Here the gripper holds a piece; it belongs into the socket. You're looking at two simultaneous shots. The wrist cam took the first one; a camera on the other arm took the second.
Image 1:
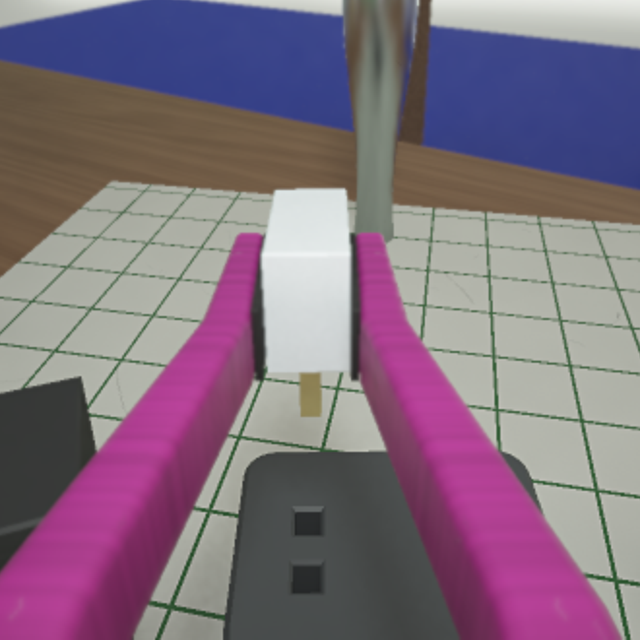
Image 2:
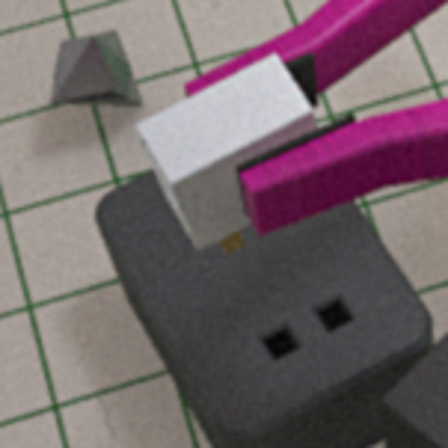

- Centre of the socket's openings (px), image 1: (307, 547)
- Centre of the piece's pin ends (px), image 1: (312, 386)
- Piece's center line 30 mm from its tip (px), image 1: (308, 239)
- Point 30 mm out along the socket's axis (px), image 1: (304, 437)
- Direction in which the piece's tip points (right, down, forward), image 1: [0.01, 0.93, 0.36]
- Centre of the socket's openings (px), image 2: (307, 327)
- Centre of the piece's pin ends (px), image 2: (261, 226)
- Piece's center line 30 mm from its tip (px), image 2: (228, 131)
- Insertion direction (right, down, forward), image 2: [0.02, 0.48, 0.88]
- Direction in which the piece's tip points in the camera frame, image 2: [0.07, 0.45, 0.89]
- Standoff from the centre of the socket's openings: 38.6 mm
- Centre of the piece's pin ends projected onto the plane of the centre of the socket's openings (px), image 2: (287, 331)
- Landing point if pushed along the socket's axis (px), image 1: (314, 530)

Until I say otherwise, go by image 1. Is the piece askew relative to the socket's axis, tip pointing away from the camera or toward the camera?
Toward

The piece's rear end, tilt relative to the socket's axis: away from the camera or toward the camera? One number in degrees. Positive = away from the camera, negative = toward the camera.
3

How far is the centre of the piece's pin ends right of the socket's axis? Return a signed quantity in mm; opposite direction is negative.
1.6

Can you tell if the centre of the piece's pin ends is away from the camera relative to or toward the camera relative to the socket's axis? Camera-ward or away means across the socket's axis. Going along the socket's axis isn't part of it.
Away

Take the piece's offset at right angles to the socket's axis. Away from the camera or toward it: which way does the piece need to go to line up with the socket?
toward

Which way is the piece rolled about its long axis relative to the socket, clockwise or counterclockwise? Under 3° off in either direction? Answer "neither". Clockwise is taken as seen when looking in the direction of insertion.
neither

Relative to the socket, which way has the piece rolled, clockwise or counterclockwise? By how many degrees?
Clockwise, 1°
